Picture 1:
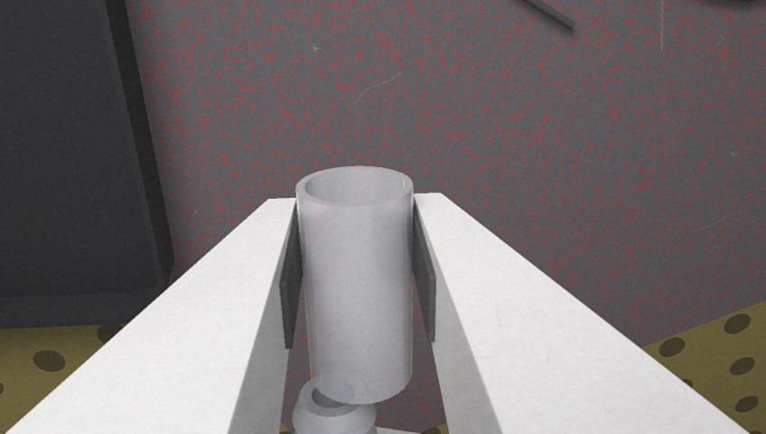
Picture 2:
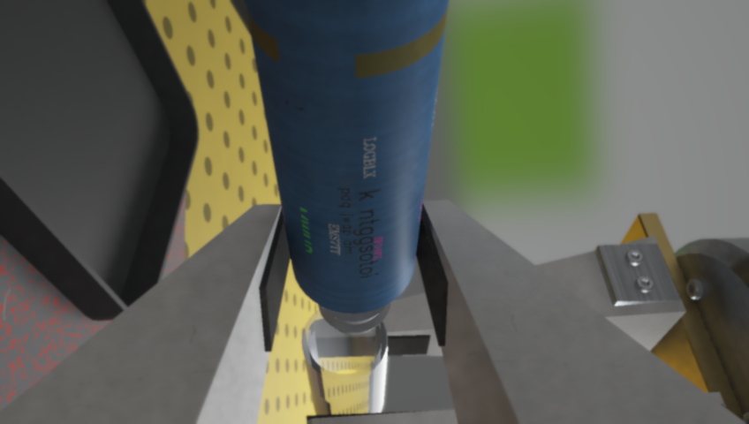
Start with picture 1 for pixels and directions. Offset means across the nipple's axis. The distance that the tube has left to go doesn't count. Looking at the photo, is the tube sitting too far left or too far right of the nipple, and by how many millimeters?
Too far right, 5 mm
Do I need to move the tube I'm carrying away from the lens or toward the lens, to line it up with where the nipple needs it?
I need to move it toward the lens.
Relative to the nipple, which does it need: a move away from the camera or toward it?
toward
